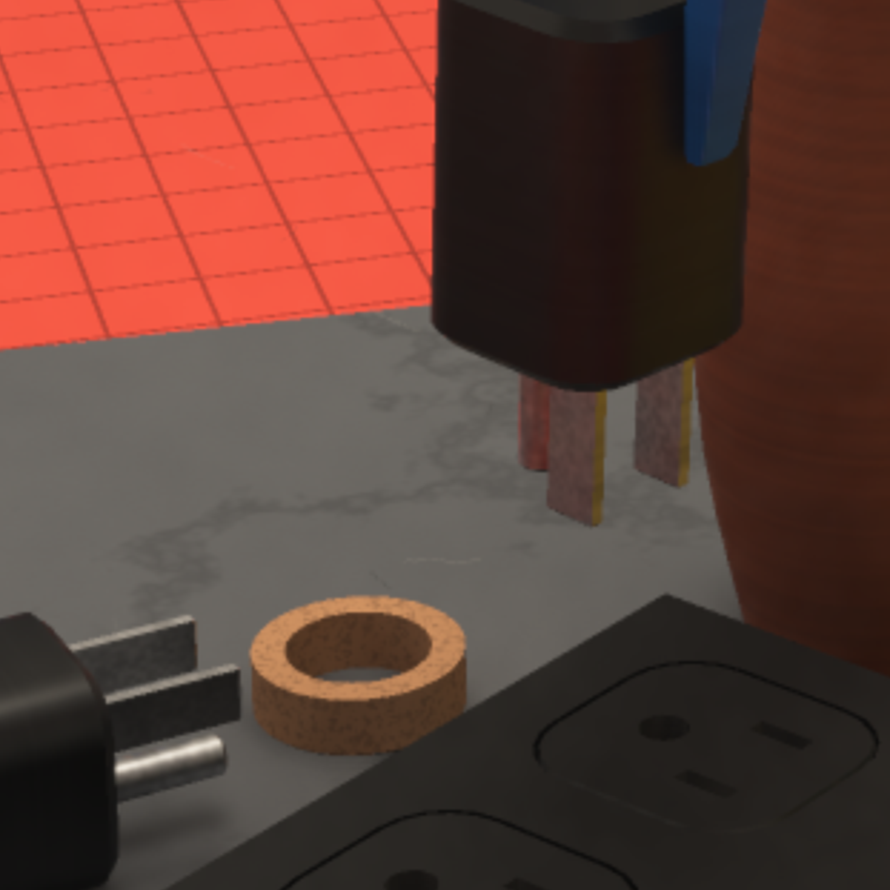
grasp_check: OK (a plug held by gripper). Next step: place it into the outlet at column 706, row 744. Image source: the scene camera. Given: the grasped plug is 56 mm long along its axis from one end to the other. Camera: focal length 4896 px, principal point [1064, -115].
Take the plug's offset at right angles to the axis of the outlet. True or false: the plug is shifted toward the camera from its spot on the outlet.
True
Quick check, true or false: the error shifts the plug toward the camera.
True
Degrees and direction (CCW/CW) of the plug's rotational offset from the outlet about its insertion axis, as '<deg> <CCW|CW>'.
3 CW
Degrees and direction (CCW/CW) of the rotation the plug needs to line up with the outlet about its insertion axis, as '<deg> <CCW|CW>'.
3 CCW
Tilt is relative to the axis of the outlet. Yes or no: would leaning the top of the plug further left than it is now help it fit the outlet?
yes
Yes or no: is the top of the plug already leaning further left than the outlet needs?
no
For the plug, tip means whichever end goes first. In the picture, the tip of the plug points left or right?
left
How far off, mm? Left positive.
13 mm
